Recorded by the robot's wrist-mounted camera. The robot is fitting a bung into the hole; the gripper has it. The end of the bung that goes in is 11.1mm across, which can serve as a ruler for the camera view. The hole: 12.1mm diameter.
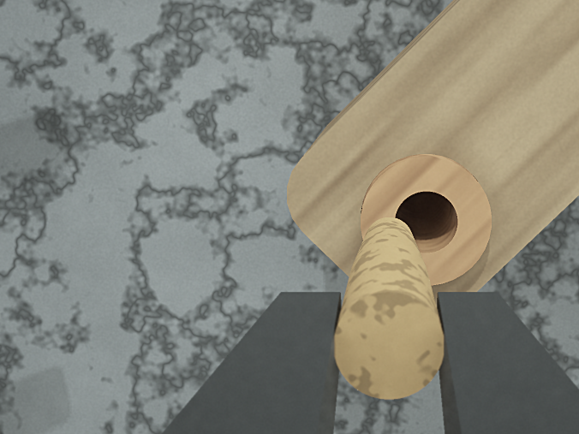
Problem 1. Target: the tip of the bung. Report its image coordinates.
(389, 241)

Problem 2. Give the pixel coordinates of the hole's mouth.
(426, 222)

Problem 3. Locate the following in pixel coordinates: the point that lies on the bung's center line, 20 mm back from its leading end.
(389, 279)

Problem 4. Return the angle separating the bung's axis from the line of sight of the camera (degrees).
15 degrees

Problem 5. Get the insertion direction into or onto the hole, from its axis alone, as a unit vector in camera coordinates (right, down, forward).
[-0.01, -0.11, 0.99]

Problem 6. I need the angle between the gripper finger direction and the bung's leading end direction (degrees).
13 degrees

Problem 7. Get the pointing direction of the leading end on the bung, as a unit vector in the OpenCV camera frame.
[0.00, -0.08, 1.00]

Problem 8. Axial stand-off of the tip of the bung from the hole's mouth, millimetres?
11.0 mm

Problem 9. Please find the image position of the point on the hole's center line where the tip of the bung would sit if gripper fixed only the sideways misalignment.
(430, 239)

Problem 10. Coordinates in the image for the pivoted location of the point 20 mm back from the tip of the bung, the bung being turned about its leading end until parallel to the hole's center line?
(390, 283)

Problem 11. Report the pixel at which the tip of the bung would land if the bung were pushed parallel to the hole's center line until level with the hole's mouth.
(388, 223)

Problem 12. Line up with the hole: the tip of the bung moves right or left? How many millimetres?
Right, 7.2 mm

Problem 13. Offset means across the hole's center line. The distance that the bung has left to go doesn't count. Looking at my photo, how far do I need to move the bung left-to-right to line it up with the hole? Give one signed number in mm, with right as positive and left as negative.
+7.2 mm

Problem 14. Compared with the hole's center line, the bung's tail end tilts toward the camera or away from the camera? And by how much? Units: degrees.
Toward, 2 degrees

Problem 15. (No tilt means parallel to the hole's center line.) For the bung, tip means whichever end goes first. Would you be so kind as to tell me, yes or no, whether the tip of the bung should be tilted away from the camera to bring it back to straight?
No
